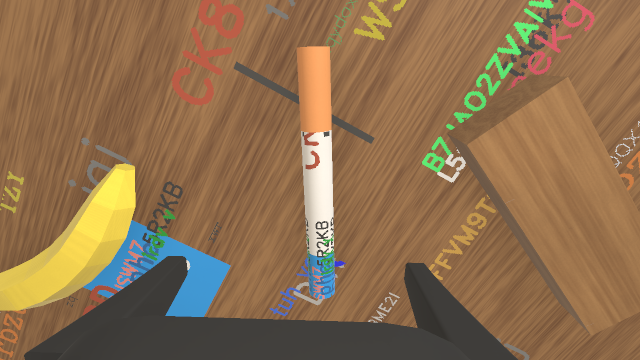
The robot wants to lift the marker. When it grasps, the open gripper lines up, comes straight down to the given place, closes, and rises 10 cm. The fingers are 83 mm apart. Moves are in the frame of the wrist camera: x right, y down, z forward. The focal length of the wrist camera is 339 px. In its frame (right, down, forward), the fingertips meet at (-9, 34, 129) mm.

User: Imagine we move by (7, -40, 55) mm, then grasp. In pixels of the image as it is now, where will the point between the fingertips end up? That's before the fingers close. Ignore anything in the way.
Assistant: (316, 168)

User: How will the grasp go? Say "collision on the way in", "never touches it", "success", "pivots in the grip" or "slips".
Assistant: success

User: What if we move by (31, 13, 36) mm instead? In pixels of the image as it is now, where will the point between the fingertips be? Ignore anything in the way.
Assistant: (363, 275)
